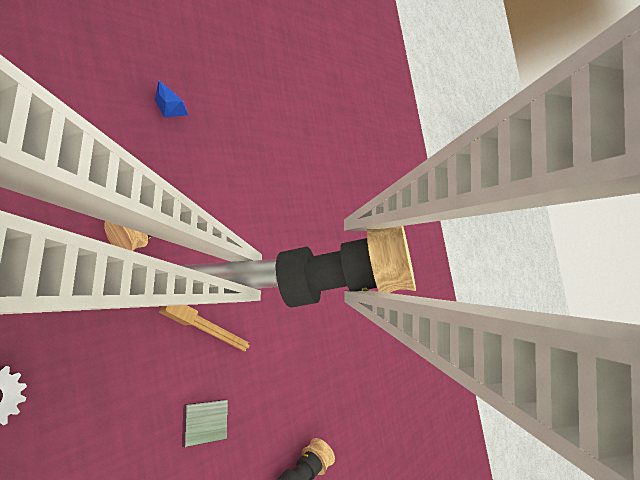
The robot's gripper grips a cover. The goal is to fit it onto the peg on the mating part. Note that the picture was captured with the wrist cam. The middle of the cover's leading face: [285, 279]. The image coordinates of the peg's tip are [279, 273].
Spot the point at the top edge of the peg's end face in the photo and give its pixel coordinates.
[278, 258]
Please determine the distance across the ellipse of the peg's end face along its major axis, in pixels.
28
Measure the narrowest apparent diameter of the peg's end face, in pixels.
9
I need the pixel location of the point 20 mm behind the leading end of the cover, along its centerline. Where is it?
[334, 270]
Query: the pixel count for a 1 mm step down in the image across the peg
2.4
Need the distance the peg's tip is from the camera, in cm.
18.8 cm
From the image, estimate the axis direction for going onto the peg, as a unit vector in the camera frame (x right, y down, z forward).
[-0.97, 0.07, 0.22]
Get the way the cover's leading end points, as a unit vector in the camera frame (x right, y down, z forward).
[-0.95, 0.20, 0.23]
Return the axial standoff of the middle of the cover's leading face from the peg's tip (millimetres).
4.9
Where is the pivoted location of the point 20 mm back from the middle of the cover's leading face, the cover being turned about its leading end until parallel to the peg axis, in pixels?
[335, 277]
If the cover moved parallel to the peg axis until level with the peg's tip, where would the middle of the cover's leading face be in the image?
[274, 280]
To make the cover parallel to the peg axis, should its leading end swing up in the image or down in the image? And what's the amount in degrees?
7.8 deg up
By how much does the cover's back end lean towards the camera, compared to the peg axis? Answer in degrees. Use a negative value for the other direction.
0.8
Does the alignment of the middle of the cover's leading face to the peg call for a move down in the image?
no
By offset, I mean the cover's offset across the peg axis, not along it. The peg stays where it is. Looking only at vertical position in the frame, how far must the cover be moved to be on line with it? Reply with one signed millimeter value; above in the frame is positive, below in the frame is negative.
+2.9 mm
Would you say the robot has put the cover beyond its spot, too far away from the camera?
No
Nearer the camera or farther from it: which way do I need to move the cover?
Farther from it.
